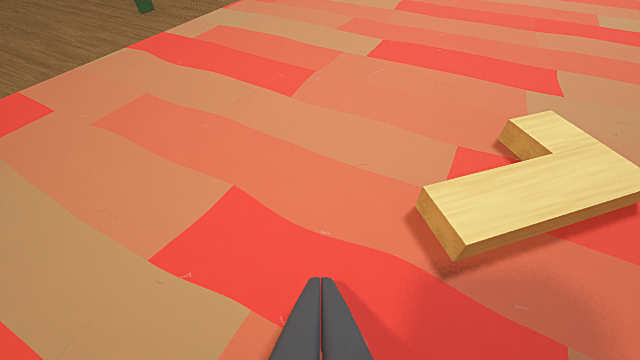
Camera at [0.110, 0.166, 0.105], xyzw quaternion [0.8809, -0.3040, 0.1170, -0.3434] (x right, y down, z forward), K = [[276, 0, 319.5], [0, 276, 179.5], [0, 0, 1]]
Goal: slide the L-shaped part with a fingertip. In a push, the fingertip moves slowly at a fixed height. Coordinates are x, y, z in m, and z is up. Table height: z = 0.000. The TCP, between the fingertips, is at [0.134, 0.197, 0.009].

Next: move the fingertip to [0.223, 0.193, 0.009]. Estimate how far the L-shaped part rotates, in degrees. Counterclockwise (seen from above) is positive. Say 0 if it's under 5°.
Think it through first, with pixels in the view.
The push goes from [320, 282] to [472, 174].
In the view, it goes mostly right.
The center of mass is at [537, 180].
The push's line passes above the center of mass.
Pushing right, above the center of mass, turns it clockwise.
Answer: -8
